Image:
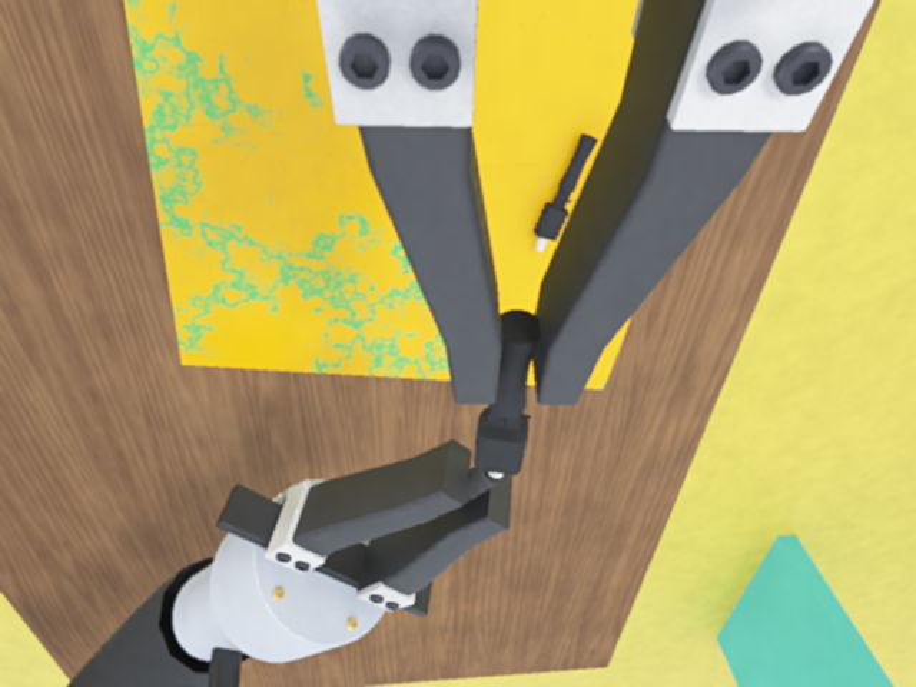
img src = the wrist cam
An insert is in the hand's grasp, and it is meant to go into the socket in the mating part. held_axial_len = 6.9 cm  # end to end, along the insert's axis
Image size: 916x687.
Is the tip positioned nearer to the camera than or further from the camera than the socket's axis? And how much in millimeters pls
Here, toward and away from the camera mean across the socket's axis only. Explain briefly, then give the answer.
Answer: Tip at [496, 471], socket at [491, 470]
Gap along the axis ≈ 2.8 mm
Pushed straight in, it lands at [490, 474]
Its miss has a component of 2.7 px nearer to the camera
Scale that way ≈ 2.23 px/mm
Offset = 2.7 / 2.23 = 1.2 mm
Answer: nearer, 1.2 mm

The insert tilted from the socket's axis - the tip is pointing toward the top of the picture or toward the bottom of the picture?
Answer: down

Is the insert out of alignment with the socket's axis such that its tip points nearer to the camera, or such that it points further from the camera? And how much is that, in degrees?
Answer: further, 27°

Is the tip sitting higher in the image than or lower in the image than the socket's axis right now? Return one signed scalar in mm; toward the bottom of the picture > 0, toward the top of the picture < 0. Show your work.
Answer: Tip at [496, 471], socket at [491, 470]
Gap along the axis ≈ 2.8 mm
Pushed straight in, it lands at [490, 474]
Its miss has a component of 2.5 px toward the bottom of the picture
Scale that way ≈ 3.25 px/mm
Offset = 2.5 / 3.25 = 0.8 mm
Answer: 0.8
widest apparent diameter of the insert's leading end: 16 px
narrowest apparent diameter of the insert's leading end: 14 px
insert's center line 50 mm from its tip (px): [510, 377]
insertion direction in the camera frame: [-0.56, 0.53, 0.63]
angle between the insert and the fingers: 0°
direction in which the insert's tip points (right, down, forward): [-0.02, 0.63, 0.78]
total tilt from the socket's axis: 33°
